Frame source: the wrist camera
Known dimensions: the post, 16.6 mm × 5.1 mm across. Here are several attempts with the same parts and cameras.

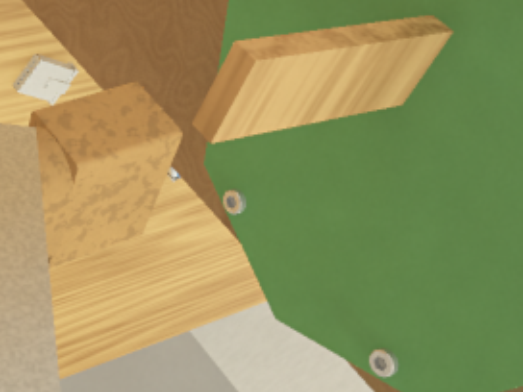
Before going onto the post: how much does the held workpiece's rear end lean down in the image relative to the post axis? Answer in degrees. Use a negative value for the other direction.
6

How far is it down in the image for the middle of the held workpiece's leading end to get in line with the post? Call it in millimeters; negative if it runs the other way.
-8.0

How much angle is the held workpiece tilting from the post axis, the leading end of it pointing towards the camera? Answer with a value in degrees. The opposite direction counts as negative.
6

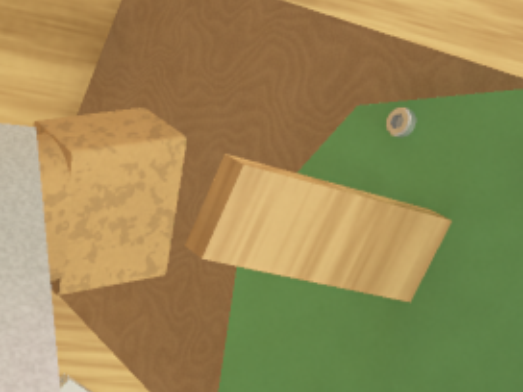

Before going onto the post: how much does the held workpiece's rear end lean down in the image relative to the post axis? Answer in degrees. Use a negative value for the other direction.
20

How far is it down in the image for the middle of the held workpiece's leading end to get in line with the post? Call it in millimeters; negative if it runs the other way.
0.1

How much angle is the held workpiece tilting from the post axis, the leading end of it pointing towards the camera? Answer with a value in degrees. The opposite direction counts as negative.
4

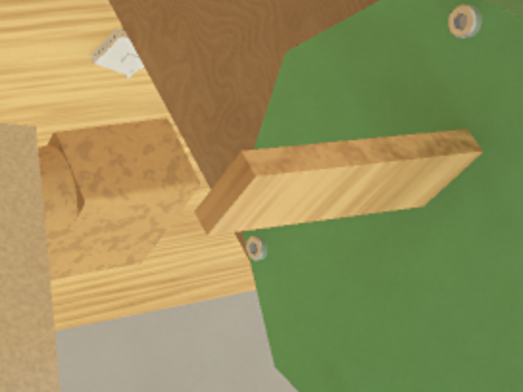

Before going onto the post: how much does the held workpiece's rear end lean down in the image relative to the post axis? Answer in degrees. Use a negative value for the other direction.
2

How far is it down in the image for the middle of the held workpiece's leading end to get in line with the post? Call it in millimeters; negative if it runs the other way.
1.5

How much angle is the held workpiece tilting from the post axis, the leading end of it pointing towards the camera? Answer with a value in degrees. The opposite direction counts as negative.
4

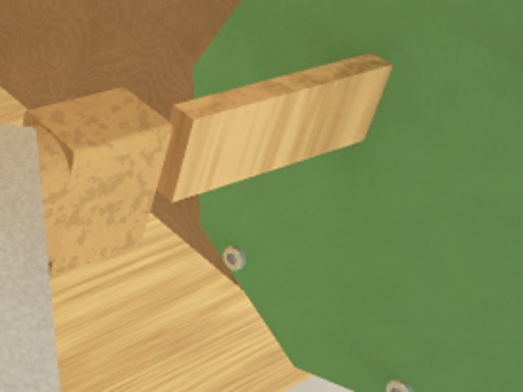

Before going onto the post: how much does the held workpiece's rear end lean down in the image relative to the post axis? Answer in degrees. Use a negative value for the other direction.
0

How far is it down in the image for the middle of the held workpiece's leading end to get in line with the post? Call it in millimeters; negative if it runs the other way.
-0.2

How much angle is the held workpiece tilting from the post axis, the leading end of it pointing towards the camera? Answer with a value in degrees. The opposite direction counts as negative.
0

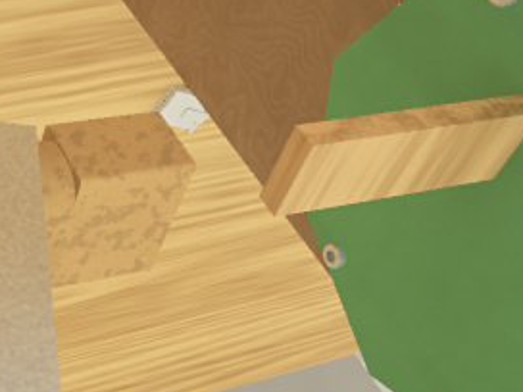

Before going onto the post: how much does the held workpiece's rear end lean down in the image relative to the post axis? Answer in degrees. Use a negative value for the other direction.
0

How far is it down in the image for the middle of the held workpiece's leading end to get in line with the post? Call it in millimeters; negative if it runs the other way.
0.0

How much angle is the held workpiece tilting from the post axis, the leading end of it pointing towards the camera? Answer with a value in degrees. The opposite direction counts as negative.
0
